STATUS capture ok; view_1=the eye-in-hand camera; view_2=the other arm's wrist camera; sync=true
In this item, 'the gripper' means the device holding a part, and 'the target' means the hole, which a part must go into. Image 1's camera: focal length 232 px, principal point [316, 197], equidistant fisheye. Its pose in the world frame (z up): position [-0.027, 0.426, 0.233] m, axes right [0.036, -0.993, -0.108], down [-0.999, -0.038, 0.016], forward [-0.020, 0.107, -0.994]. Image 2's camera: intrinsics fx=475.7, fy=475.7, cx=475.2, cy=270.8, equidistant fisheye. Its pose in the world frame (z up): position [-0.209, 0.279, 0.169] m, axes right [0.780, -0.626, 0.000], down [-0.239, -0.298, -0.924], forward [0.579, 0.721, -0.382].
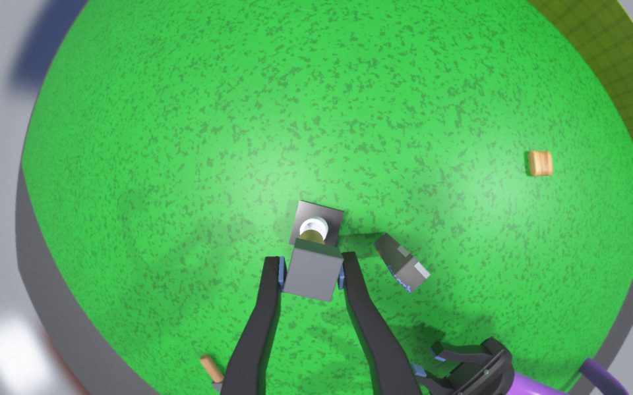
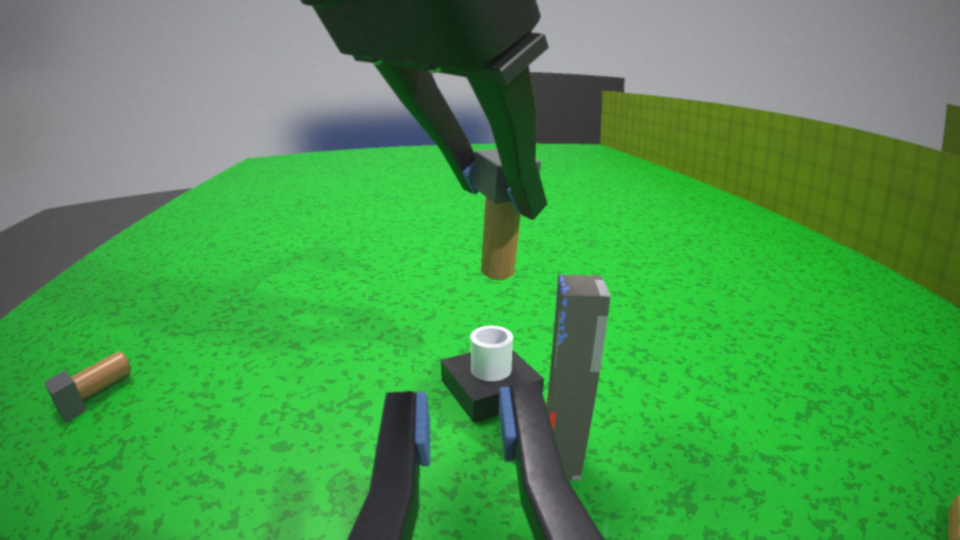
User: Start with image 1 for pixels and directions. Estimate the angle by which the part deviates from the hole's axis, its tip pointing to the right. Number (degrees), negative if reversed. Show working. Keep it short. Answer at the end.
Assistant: Tip at [310, 241]
50 mm back along its center line: [312, 266]
If it were straight, that would be at [297, 261]
The difference has a component of 14.6 px to the right
At about 2.04 px/mm, that's 14.6 / 2.04 = 7.2 mm
Its rear end leans asin(7.2 / 50) = 8° that way, so its tip points to the left
Answer: -8
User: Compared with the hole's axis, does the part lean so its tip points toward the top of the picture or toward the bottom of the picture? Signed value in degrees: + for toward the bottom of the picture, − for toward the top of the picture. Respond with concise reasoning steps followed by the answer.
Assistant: Tip at [310, 241]
50 mm back along its center line: [312, 266]
If it were straight, that would be at [297, 261]
The difference has a component of 5.1 px toward the bottom of the picture
At about 1.94 px/mm, that's 5.1 / 1.94 = 2.6 mm
Its rear end leans asin(2.6 / 50) = 3° that way, so its tip points toward the top of the picture
Answer: -3
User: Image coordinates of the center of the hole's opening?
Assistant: [313, 232]
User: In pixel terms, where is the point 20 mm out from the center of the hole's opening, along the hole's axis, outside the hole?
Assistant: [309, 236]
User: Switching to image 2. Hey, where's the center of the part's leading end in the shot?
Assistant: [497, 273]
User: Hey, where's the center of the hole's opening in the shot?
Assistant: [491, 335]
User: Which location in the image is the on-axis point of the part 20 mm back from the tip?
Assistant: [500, 238]
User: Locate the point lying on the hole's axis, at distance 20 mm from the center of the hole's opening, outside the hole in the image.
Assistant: [492, 303]
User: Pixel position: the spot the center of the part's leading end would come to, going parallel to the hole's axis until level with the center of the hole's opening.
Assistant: [495, 338]
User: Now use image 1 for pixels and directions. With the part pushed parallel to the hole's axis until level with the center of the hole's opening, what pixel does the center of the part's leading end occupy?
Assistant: [316, 232]
